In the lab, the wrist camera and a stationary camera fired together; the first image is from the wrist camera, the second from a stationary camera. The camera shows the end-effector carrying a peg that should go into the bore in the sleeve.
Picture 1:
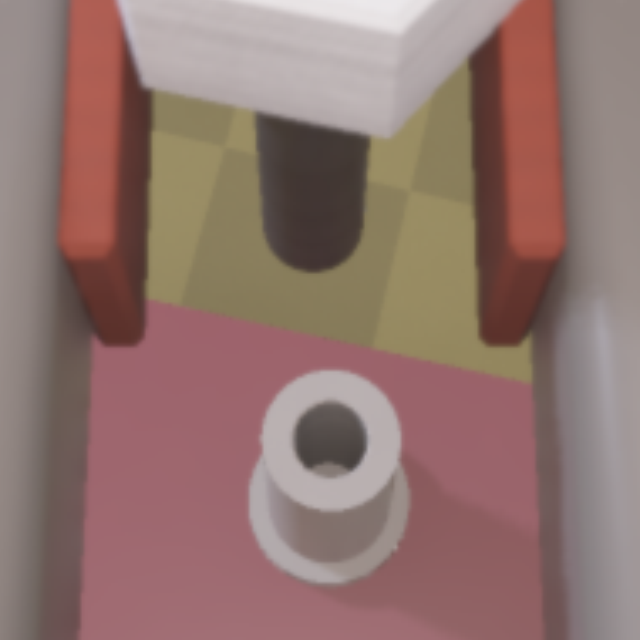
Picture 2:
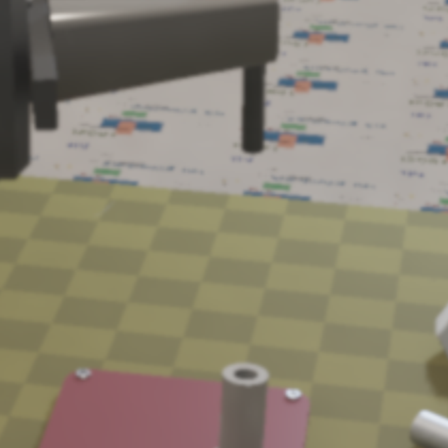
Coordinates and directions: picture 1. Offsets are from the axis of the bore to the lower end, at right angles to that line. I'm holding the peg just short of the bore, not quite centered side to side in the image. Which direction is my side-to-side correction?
Rightward.
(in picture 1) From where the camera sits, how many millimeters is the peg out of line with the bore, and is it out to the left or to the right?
2 mm, to the left
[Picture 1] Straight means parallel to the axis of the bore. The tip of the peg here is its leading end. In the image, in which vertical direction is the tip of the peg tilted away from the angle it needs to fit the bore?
Up
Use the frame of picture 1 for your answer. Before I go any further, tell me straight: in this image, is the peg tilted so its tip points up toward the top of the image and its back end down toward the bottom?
Yes
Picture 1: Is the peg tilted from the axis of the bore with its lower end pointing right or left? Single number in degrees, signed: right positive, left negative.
0
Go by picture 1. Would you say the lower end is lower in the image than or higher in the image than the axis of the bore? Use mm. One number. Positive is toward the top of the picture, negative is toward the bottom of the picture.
-2
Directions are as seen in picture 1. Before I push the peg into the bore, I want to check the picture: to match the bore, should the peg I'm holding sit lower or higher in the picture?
higher
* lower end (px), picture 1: (313, 224)
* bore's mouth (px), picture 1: (331, 439)
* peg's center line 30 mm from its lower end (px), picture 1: (313, 62)
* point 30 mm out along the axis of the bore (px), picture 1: (334, 356)
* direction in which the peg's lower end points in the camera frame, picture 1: [0.00, 0.42, 0.91]
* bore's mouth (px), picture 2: (245, 374)
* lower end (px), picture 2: (252, 150)
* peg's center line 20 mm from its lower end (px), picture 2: (253, 82)
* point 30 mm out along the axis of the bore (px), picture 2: (251, 280)
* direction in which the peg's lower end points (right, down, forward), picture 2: [0.06, 0.90, 0.43]
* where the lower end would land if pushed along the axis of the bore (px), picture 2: (238, 371)
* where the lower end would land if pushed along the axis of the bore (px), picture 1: (312, 458)
